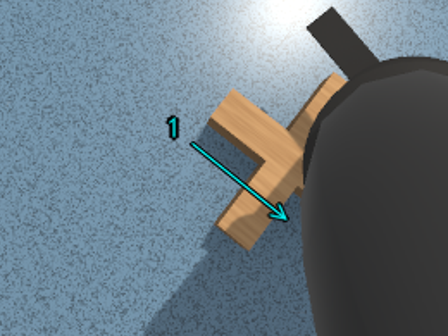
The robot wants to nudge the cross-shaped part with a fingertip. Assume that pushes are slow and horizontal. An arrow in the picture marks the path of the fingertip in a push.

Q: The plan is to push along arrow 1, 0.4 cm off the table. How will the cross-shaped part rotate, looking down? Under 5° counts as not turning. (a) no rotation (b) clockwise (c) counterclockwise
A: c
